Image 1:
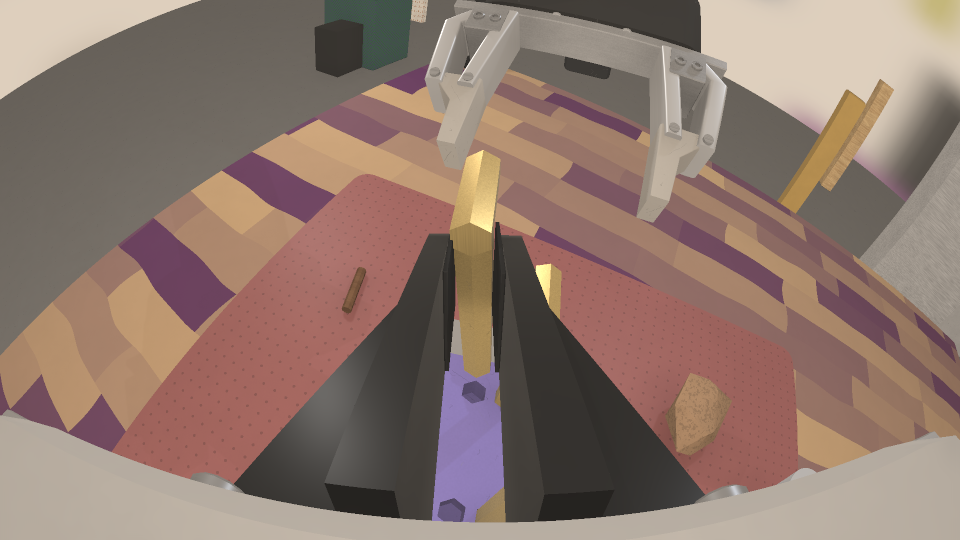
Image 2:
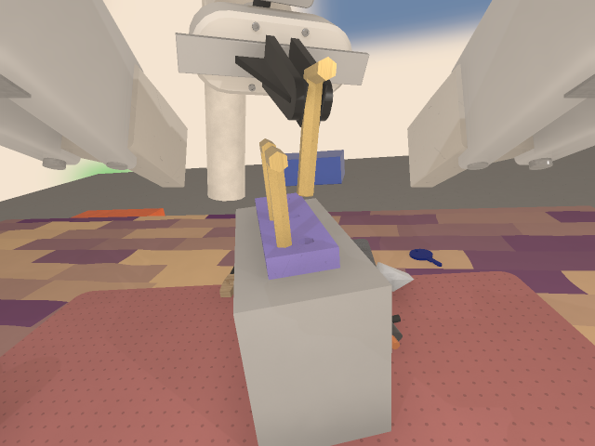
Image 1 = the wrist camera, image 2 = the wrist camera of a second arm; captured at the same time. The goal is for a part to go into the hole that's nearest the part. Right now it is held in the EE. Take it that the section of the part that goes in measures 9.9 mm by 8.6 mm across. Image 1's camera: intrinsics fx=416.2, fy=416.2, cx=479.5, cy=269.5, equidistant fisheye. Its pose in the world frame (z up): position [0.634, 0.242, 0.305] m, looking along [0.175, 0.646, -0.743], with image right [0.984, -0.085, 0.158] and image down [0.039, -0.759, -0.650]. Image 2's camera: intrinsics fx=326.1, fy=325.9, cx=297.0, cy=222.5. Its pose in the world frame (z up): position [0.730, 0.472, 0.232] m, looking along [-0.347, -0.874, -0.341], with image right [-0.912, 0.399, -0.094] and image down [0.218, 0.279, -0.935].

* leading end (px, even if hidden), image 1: (477, 365)
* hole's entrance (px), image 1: (474, 392)
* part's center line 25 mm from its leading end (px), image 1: (476, 324)
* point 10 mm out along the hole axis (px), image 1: (477, 381)
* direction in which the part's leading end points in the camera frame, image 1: [0.01, 0.66, 0.75]
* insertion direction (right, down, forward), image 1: [-0.16, 0.65, 0.74]
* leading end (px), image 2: (304, 195)
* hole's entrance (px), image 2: (306, 241)
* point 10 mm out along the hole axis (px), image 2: (304, 225)
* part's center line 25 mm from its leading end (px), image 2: (308, 150)
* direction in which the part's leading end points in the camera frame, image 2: [-0.07, 0.95, 0.29]
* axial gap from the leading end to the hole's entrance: 27.0 mm
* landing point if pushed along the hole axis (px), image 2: (308, 238)
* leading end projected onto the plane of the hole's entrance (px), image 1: (467, 397)
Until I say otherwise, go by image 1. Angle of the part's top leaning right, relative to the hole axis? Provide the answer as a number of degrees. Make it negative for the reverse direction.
-9
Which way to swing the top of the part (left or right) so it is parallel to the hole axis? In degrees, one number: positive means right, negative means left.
9
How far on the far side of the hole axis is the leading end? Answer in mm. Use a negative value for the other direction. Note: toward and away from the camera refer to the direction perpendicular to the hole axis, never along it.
-3.2
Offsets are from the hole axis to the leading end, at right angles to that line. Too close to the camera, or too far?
Too close.
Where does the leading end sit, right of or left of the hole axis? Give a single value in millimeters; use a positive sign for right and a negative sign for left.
-1.8
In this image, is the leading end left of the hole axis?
yes
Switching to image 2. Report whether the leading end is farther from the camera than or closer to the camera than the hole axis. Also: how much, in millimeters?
3.2 mm farther
